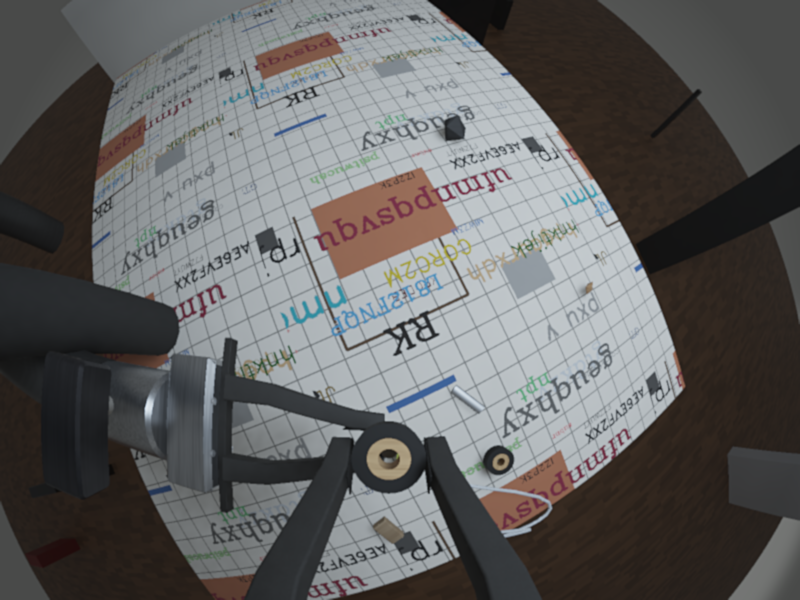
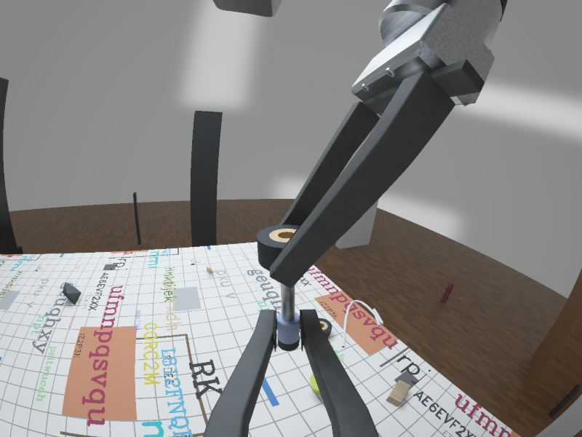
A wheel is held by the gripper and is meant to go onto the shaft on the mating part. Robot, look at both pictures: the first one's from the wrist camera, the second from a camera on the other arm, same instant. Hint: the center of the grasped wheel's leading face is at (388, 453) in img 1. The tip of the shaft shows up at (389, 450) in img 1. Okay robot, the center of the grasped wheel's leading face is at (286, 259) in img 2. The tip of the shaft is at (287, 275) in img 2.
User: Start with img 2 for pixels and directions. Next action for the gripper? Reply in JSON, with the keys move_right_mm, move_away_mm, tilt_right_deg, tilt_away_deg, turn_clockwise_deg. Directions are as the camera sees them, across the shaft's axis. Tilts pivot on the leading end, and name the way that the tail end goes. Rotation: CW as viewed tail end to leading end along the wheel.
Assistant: {"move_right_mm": 0.4, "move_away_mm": 0.2, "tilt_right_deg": 0, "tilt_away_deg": 0, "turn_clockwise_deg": 0}
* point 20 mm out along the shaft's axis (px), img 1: (389, 457)
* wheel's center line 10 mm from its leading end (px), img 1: (388, 457)
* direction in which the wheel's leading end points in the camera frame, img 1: [-0.04, 0.30, 0.95]
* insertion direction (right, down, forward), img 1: [-0.04, 0.31, 0.95]
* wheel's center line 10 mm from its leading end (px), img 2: (286, 243)
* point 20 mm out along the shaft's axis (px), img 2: (287, 244)
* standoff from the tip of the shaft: 10.5 mm
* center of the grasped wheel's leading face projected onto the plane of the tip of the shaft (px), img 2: (287, 275)
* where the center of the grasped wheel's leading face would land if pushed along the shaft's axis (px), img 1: (388, 449)
